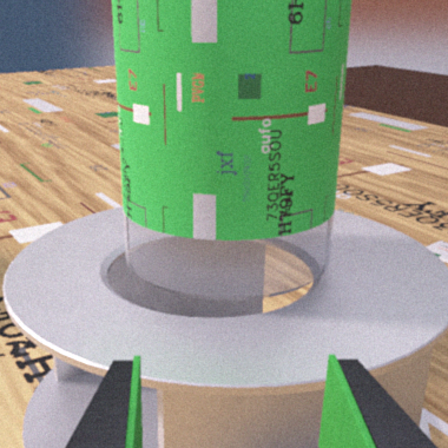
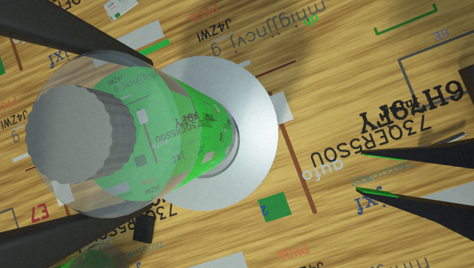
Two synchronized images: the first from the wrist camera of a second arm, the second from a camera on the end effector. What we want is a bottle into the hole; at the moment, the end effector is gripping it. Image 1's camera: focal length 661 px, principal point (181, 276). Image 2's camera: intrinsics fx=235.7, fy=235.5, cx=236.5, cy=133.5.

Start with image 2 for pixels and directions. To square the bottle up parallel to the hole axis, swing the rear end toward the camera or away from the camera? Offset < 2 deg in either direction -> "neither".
neither
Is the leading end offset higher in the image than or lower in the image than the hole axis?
Higher
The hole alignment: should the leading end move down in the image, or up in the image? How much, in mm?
Down, 5.3 mm
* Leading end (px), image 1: (227, 259)
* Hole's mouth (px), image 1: (209, 266)
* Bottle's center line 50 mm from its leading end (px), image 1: (229, 87)
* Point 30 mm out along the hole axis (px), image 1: (210, 168)
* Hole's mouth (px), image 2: (201, 139)
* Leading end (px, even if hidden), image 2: (200, 133)
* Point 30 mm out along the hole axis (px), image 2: (189, 140)
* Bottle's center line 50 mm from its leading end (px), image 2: (175, 133)
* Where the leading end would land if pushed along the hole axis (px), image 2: (201, 133)
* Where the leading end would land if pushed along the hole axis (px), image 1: (226, 264)
